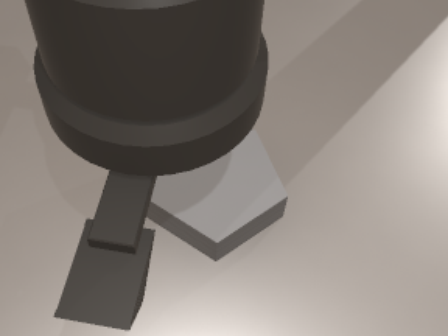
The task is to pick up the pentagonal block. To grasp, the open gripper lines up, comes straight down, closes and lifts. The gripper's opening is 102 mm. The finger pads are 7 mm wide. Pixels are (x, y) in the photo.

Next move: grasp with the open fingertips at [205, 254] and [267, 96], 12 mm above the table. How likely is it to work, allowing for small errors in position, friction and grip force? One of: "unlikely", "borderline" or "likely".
likely
